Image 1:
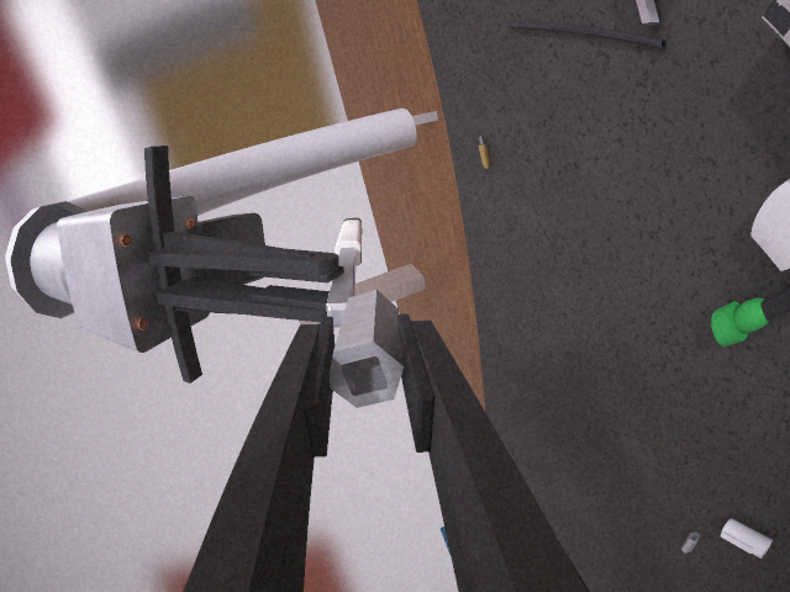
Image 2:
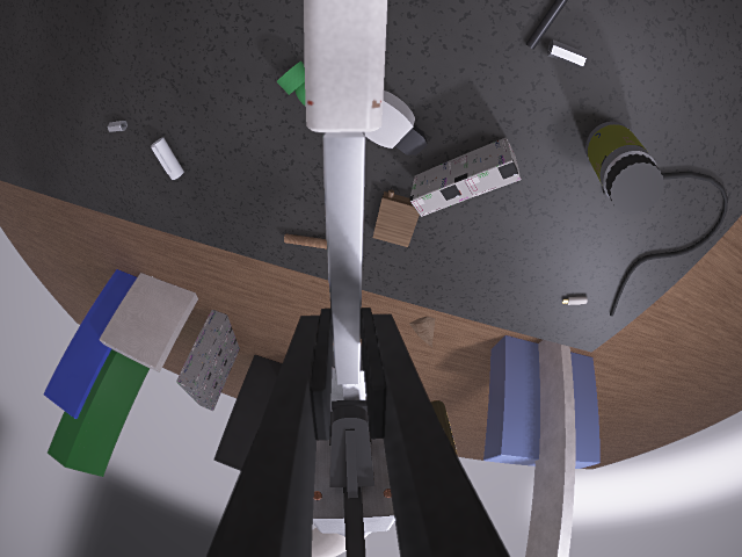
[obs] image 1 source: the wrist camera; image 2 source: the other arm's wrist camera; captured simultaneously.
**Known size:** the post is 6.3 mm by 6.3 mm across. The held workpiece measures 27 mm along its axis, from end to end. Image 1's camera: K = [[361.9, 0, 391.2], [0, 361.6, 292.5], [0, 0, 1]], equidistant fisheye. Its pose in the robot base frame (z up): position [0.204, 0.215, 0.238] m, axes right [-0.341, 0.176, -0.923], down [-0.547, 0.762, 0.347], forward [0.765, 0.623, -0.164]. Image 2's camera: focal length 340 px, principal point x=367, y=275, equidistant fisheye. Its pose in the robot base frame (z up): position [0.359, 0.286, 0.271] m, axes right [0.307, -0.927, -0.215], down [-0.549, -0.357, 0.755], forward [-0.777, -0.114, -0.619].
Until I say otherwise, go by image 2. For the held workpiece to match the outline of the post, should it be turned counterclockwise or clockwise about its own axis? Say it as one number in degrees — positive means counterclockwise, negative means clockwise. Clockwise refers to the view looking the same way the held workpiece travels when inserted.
-16
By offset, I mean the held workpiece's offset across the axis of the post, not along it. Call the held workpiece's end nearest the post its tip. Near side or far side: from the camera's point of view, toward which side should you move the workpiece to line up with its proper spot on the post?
Near side
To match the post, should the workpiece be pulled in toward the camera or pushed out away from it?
Pulled in
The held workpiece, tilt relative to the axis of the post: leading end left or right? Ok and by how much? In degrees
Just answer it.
0 degrees
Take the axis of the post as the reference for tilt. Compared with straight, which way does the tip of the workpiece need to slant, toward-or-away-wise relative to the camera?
Toward the camera
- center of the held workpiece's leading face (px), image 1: x=370, y=315
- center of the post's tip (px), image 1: x=339, y=317
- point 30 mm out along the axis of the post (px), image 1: x=331, y=388
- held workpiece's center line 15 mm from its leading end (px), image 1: x=367, y=344
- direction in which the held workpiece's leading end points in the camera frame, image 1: [-0.02, -0.32, 0.95]
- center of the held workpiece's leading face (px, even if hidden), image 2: x=348, y=357
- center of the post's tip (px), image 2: x=347, y=377
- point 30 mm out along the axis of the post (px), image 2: x=349, y=423
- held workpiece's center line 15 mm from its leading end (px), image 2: x=349, y=386
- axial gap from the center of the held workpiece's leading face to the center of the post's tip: 0.5 mm
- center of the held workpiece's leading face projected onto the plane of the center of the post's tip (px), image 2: x=348, y=356
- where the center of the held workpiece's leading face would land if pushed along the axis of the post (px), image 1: x=370, y=315
